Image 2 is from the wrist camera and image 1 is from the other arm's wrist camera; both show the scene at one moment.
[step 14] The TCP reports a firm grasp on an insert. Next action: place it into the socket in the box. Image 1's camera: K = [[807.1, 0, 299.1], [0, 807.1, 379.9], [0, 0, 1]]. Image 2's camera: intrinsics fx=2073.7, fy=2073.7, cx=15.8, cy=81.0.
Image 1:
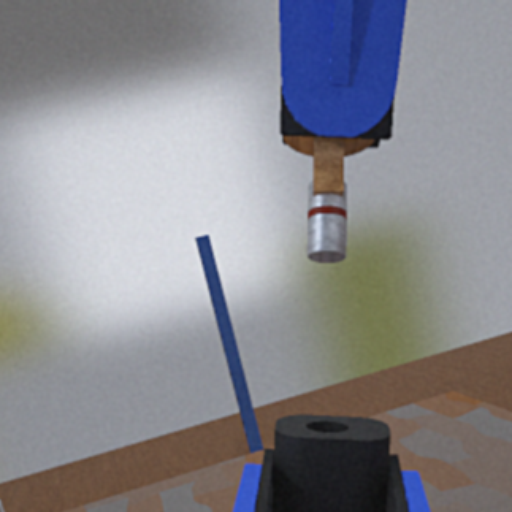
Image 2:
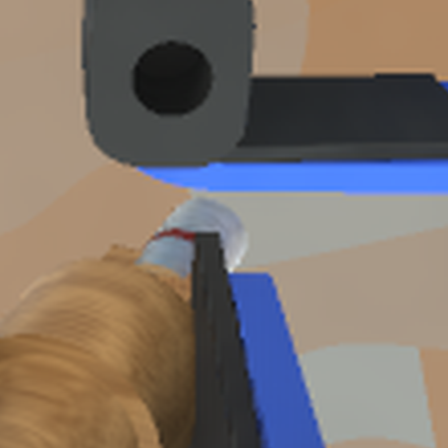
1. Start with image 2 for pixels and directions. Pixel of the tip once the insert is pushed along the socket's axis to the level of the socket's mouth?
[181, 94]
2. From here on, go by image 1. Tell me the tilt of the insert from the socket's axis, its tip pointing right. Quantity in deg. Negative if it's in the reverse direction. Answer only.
2
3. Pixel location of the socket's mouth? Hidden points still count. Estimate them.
[327, 426]
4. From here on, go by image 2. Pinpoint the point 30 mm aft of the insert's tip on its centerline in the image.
[74, 408]
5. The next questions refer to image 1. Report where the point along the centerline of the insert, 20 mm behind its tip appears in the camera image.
[328, 149]
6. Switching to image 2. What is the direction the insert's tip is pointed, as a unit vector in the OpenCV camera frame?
[0.39, -0.35, 0.85]
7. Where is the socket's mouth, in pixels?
[172, 79]
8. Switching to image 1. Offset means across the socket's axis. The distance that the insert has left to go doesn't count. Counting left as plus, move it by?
-1.5 mm
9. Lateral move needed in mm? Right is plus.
1.5 mm
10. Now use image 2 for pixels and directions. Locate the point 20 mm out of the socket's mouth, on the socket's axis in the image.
[187, 164]
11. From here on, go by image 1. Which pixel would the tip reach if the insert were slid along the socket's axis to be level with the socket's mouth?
[319, 427]
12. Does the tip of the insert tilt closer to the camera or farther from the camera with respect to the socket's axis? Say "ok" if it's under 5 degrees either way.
Closer
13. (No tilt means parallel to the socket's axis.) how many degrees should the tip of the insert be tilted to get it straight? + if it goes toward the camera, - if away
-23°
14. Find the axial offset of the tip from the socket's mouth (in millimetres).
30.7 mm
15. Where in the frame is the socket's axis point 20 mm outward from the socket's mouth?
[332, 317]
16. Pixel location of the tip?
[326, 257]
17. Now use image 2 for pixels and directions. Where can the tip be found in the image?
[208, 234]
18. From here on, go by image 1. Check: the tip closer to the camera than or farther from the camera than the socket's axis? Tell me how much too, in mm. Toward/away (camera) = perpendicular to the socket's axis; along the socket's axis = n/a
Closer, 1.0 mm
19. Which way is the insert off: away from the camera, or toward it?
toward
